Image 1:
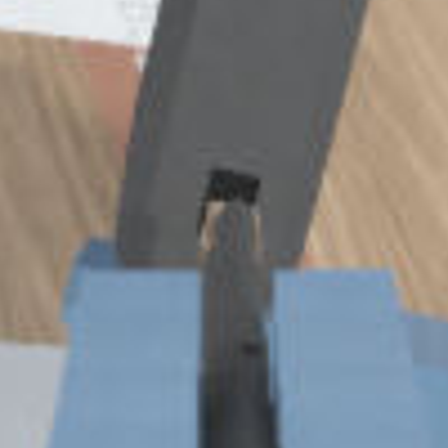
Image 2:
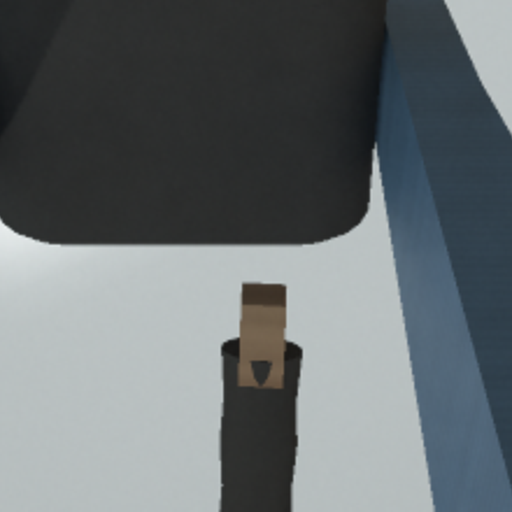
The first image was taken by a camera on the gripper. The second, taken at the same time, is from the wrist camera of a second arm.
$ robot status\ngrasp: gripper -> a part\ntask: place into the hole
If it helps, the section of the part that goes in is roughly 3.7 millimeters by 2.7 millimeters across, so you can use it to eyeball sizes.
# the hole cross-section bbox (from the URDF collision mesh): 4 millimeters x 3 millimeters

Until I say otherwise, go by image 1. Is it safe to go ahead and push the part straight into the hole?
No. Roll the part 4.7° clockwise, as seen from its rear end. Then slide it straight in.
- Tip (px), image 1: [227, 236]
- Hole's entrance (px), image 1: [228, 205]
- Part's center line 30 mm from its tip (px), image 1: [235, 398]
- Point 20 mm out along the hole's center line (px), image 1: [232, 291]
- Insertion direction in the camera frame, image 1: [0.00, -0.20, 0.98]
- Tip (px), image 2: [264, 294]
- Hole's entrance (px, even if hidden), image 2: [267, 216]
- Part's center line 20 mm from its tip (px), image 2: [257, 465]
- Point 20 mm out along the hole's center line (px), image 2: [260, 399]
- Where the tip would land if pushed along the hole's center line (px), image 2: [267, 214]
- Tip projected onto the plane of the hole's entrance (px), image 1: [226, 203]

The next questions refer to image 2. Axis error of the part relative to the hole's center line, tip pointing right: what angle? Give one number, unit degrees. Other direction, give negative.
-0.1
